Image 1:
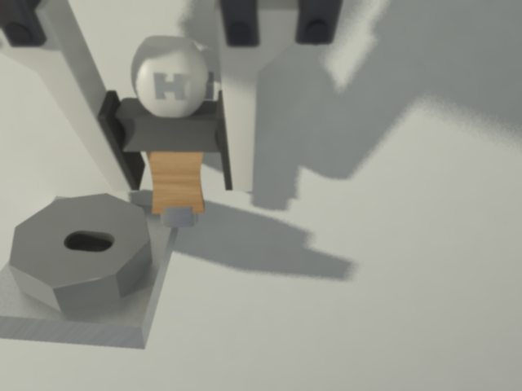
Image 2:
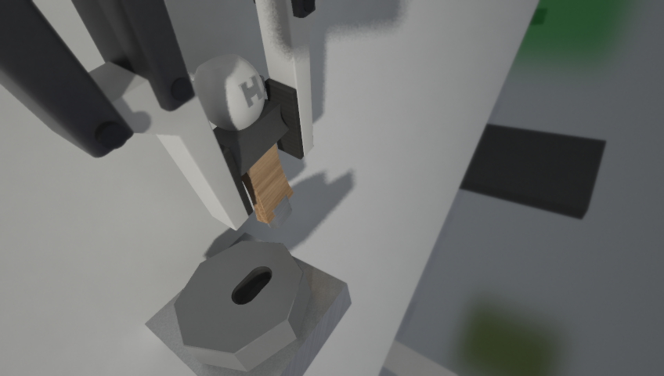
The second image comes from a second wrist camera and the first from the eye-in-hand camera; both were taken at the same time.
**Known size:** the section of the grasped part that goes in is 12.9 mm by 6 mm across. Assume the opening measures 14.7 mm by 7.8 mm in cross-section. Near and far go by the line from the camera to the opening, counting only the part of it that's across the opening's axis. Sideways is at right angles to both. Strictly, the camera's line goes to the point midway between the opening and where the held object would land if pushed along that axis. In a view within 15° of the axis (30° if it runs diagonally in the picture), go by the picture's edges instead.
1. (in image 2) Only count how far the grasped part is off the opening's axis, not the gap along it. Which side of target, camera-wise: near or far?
Far.
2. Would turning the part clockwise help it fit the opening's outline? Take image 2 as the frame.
Yes.
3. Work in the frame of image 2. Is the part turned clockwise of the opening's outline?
No.
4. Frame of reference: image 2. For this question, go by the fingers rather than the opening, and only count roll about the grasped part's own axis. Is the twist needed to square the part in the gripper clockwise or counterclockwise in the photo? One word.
clockwise
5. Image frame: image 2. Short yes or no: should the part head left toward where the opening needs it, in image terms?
Yes
